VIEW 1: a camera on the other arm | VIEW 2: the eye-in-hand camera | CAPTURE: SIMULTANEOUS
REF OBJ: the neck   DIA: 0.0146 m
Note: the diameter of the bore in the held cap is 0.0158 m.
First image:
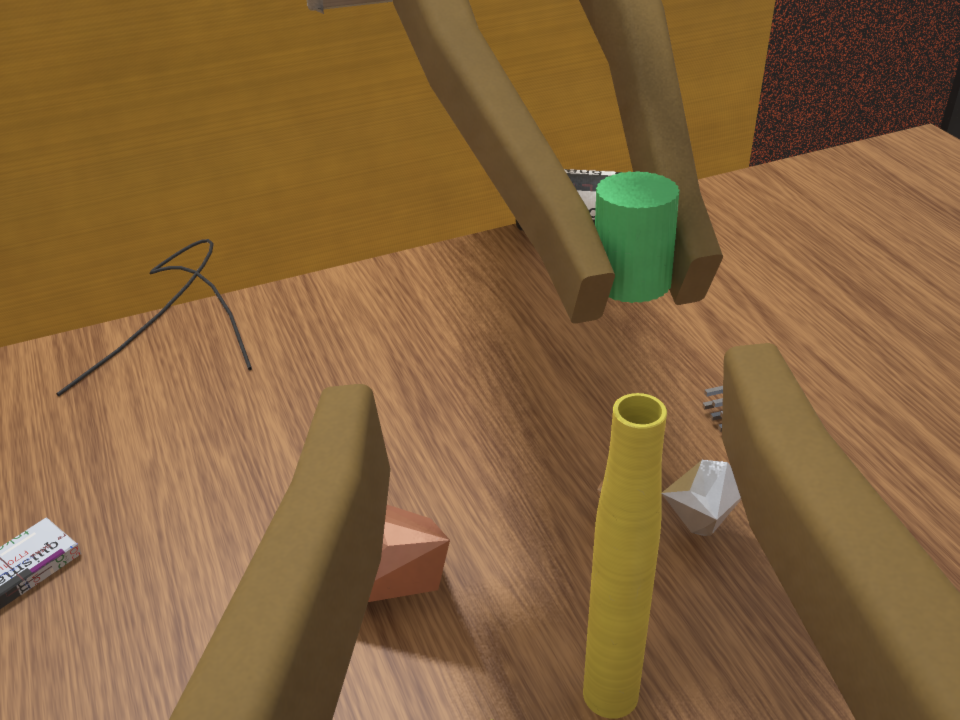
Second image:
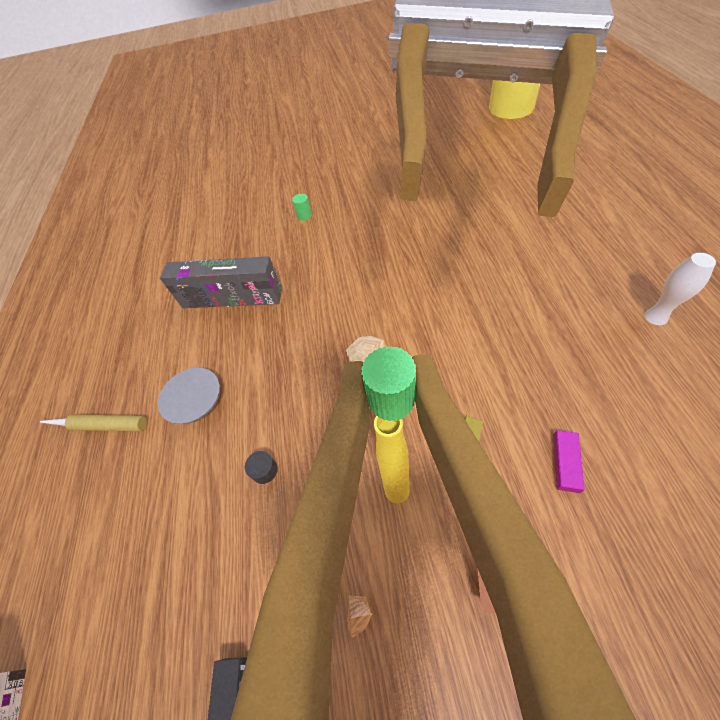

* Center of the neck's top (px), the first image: (640, 409)
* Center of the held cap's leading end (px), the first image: (631, 282)
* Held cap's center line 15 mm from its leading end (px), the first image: (635, 229)
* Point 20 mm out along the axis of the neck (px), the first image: (645, 351)
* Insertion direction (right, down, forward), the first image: [0.02, 0.78, 0.62]
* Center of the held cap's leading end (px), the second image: (391, 398)
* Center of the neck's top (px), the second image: (388, 422)
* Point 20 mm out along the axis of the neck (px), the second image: (385, 405)
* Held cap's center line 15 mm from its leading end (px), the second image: (389, 382)
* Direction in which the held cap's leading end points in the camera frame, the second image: [0.11, 0.50, 0.86]
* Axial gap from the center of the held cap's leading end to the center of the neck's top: 38.4 mm
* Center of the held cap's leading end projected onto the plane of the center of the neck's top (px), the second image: (394, 433)
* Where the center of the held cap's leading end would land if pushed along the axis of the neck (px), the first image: (621, 397)

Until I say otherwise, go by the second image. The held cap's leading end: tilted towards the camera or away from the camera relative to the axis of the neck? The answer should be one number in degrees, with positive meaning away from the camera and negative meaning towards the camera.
3

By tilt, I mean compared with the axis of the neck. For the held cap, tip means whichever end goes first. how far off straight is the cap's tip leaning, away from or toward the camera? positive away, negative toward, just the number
+3°

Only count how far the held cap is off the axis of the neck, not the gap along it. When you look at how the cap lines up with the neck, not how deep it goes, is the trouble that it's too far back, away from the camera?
No

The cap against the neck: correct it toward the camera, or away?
away

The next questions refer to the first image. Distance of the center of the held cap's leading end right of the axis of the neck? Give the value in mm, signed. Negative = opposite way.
-5.2

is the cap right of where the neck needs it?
no

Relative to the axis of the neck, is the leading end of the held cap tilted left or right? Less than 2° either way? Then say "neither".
neither
